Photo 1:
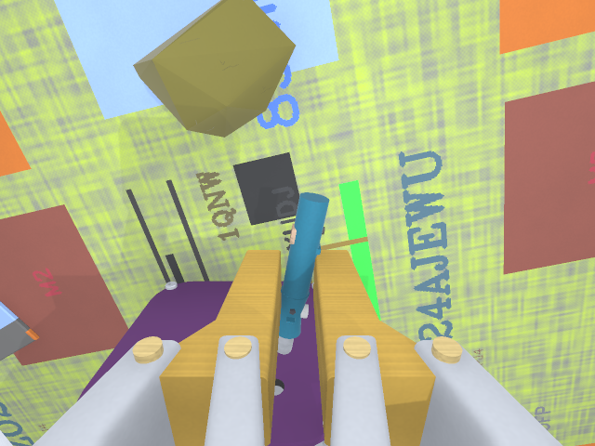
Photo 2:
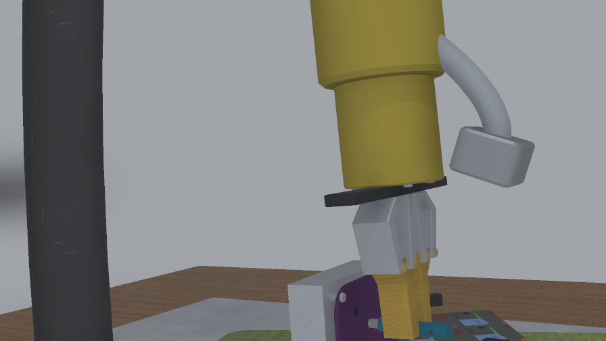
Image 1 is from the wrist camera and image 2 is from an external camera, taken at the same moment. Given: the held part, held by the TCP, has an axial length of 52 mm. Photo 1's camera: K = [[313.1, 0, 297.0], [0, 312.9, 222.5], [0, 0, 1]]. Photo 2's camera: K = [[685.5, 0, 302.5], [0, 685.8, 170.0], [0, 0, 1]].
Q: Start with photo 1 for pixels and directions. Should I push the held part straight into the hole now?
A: Not yet. Swing the held part's rear end 10° left, pivoting on its leading end. Shift the held part 3.1 mm left and 5.5 mm toward the camera. Then slide it straight in.
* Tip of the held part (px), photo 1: [283, 348]
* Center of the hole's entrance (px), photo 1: [274, 386]
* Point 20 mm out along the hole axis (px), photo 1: [272, 336]
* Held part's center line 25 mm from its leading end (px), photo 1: [296, 283]
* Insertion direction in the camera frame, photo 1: [0.00, 0.93, 0.36]
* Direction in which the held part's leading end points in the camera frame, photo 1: [-0.18, 0.91, 0.36]
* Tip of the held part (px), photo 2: [370, 323]
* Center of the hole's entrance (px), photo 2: [356, 311]
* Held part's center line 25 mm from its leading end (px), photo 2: [406, 327]
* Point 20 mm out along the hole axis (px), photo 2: [386, 313]
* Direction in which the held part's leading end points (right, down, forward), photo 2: [-0.76, 0.06, 0.65]
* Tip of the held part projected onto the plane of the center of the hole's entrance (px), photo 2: [354, 322]
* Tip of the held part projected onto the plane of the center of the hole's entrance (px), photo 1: [283, 372]
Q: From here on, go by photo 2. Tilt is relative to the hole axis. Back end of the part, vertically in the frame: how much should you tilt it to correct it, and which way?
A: 2°, up
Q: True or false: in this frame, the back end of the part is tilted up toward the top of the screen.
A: False
